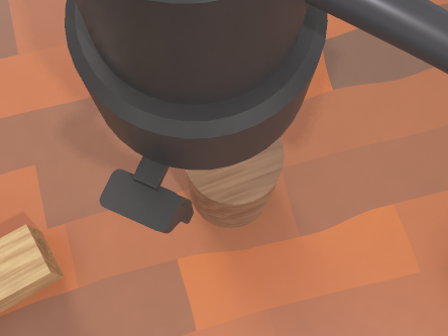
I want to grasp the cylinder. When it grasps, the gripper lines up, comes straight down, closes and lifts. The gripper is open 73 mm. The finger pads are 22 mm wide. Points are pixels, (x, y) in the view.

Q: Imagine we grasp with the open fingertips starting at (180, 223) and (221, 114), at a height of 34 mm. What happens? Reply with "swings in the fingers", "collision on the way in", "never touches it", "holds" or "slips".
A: holds
